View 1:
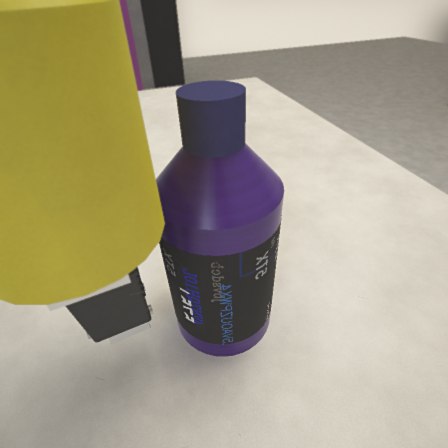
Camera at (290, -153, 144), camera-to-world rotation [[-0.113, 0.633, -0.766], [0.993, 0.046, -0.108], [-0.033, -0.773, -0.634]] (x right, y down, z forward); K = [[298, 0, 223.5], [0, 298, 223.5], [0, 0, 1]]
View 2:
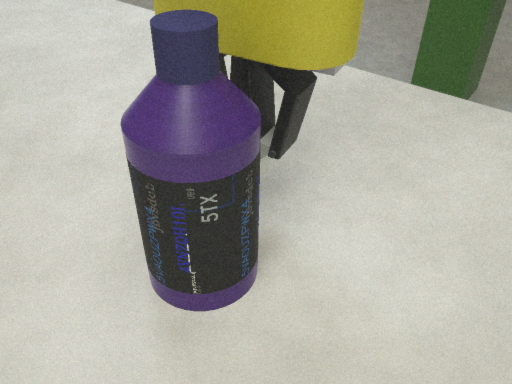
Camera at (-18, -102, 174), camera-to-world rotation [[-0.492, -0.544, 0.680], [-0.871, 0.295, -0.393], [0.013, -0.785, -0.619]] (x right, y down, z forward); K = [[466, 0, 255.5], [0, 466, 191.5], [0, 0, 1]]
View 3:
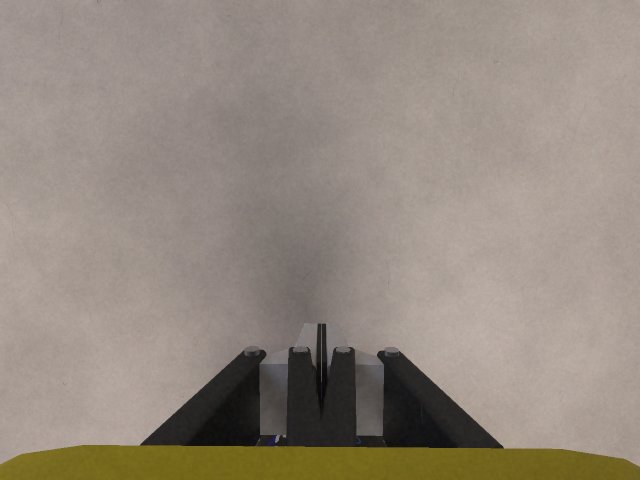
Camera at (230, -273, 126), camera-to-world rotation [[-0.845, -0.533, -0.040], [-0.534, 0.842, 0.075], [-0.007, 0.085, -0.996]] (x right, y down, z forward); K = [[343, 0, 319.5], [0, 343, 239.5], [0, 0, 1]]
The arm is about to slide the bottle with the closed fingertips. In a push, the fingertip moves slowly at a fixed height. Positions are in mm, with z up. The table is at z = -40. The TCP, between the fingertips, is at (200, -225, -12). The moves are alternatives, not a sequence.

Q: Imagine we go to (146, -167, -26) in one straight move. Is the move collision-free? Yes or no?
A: No

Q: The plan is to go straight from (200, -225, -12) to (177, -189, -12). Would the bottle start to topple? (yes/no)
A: no

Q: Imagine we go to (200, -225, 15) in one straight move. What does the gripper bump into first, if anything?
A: Nothing

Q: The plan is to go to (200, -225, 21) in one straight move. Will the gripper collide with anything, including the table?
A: No
